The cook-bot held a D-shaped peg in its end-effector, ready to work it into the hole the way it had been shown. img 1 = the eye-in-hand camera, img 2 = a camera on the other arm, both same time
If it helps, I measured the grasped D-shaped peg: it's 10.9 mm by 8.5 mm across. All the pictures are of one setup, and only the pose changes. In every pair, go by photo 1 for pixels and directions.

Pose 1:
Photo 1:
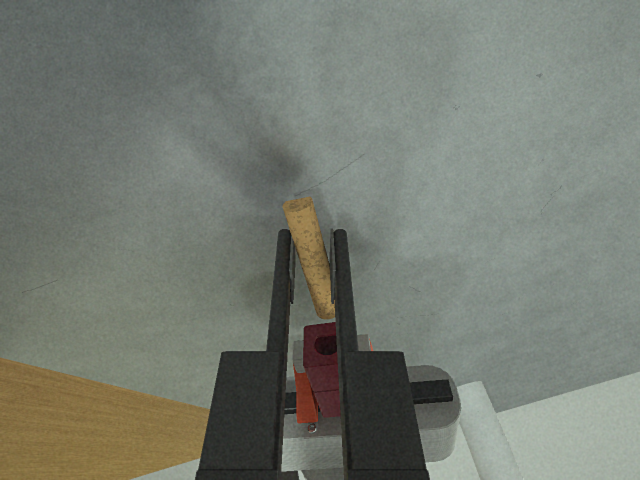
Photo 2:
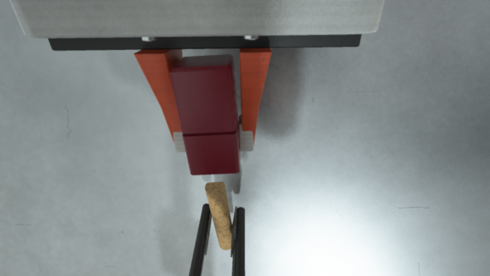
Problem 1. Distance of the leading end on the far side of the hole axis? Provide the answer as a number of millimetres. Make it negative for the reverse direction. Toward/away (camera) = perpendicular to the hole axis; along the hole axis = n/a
2

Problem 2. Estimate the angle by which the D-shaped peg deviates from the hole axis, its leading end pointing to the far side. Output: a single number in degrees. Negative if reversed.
-5

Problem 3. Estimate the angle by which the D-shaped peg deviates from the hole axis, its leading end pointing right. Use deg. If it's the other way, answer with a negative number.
1

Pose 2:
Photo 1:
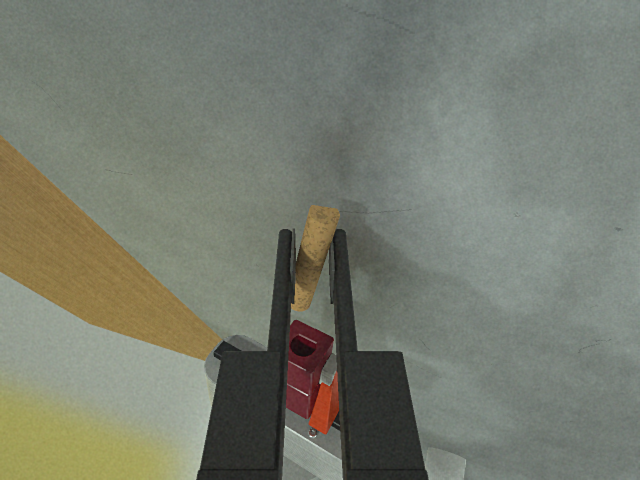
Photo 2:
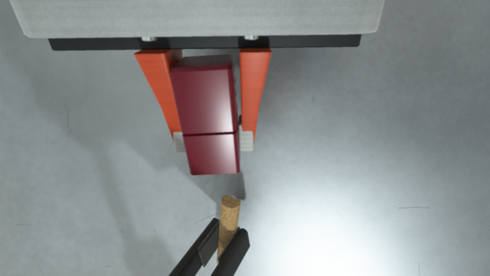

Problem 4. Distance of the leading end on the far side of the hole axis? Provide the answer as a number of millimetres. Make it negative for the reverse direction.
3

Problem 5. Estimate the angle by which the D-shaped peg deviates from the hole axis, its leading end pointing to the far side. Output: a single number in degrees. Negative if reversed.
5

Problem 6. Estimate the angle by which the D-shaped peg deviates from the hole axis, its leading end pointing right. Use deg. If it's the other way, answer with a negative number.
-8

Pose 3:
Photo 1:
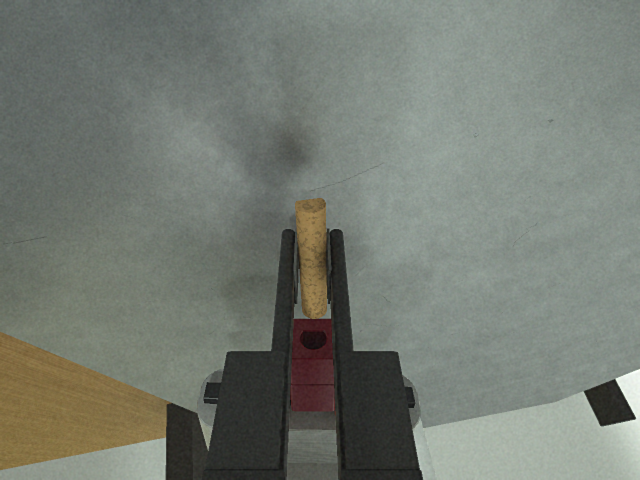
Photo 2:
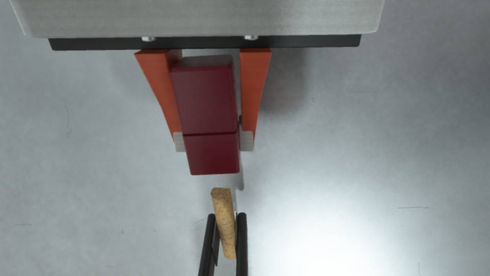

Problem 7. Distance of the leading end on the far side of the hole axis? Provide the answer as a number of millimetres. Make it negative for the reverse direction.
0

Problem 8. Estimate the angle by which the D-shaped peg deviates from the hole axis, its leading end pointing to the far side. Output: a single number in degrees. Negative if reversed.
-2

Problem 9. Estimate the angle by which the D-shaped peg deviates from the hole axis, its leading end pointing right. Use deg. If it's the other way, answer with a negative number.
2

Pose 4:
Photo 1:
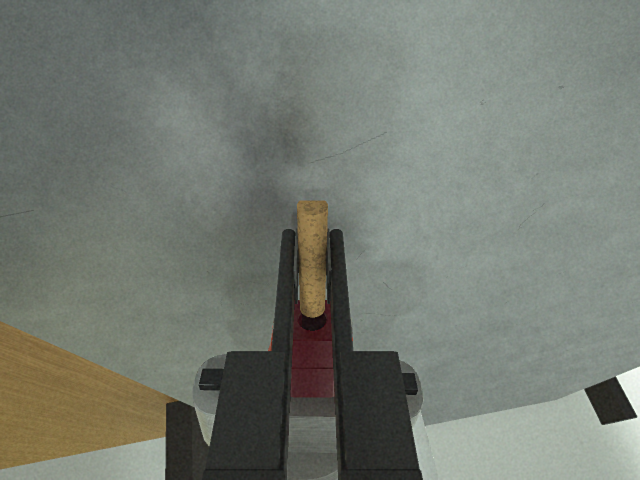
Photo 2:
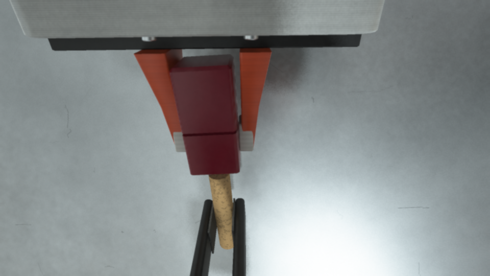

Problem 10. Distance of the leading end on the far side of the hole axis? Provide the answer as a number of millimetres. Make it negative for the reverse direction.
0

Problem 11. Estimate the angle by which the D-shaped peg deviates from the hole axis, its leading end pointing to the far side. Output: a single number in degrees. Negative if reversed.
0

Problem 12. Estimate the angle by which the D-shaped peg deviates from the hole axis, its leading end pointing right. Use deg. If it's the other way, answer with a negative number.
0

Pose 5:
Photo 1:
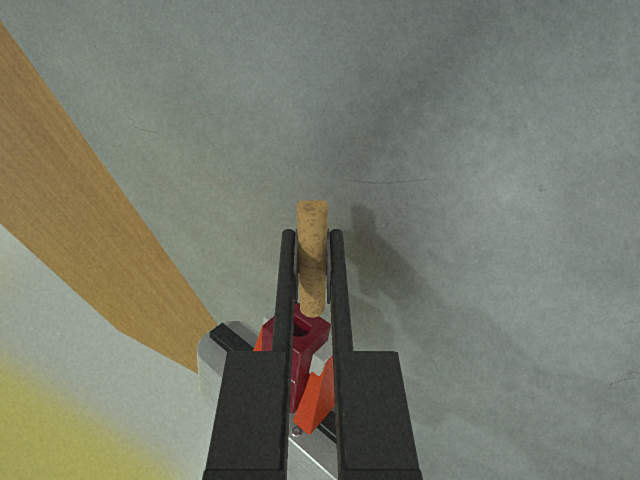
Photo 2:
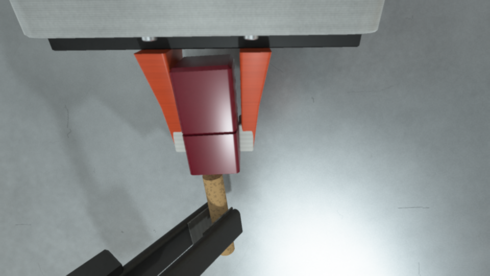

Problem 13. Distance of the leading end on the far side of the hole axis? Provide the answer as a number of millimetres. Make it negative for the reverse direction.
1

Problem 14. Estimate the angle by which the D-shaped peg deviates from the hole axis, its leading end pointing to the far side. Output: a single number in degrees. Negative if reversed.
4

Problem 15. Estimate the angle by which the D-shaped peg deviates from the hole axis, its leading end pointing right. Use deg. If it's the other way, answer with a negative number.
6
